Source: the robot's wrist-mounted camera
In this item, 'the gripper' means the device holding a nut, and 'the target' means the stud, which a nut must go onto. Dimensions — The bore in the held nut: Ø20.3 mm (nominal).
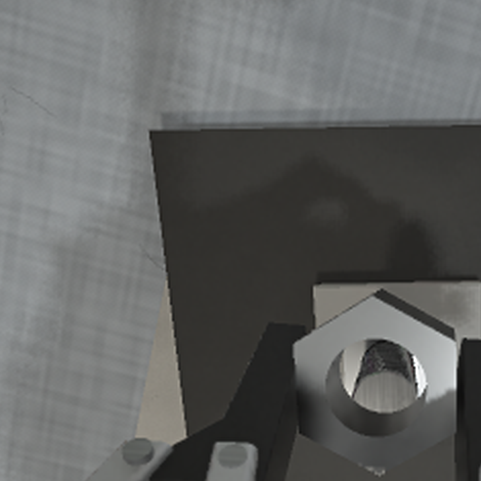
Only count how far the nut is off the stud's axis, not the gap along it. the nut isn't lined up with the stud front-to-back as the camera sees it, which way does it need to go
back, away from the camera
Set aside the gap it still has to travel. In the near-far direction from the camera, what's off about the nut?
It's too near the camera.
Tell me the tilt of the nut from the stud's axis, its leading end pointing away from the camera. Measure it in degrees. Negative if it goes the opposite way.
+2
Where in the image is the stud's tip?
(384, 404)
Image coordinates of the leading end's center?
(384, 369)
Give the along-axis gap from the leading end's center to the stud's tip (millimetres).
31.3 mm
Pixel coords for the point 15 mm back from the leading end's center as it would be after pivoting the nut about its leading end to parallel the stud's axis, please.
(381, 388)
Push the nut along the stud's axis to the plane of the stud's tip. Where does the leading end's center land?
(389, 341)
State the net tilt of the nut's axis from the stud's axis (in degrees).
4 degrees
